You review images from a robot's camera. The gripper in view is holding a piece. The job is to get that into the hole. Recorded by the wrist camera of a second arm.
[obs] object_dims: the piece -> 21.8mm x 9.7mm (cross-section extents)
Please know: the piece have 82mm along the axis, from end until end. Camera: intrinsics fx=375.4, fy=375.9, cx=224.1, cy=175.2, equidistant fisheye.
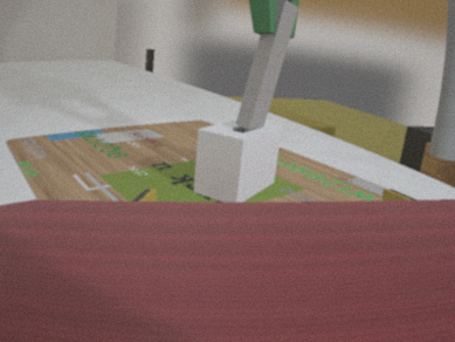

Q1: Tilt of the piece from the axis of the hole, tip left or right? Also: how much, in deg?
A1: 9° left
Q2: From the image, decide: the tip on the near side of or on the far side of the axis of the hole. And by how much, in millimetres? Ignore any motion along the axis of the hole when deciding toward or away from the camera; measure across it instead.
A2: Unclear from this view: probably between 2.0 mm to the far side and 17.0 mm to the far side. A closer look or another angle would help.
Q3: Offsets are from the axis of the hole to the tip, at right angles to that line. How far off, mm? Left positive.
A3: -3.8 mm
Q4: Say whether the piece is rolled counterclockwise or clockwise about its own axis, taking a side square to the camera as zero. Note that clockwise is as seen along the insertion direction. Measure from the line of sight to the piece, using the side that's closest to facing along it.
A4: clockwise
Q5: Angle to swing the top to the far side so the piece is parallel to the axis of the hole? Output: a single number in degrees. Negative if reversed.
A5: 1
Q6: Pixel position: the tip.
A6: (249, 125)
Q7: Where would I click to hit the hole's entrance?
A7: (243, 128)
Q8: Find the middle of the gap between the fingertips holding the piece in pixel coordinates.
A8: (275, 36)
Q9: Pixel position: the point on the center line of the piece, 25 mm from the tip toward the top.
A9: (260, 88)
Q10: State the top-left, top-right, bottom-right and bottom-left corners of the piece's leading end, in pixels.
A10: (235, 124), (251, 122), (263, 126), (248, 129)
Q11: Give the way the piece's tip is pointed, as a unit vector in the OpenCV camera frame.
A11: [-0.25, 0.90, 0.36]
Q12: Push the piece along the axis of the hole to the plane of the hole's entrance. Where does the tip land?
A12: (249, 127)
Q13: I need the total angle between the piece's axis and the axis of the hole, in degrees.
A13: 9
